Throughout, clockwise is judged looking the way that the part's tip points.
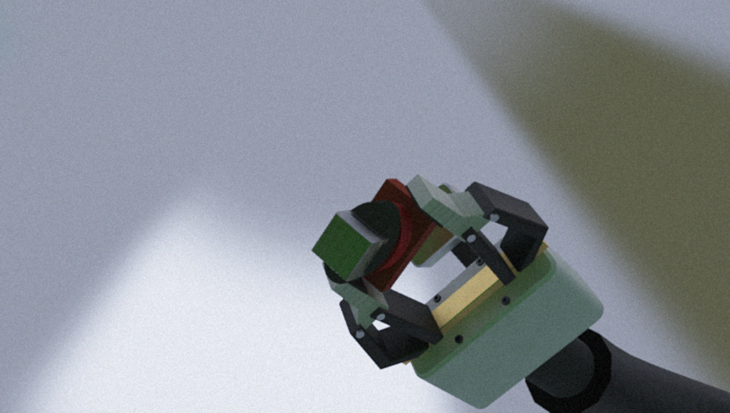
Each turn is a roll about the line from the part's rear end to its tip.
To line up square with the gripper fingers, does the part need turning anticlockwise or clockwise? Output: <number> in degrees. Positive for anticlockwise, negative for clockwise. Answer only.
11
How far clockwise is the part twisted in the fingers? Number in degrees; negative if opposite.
11
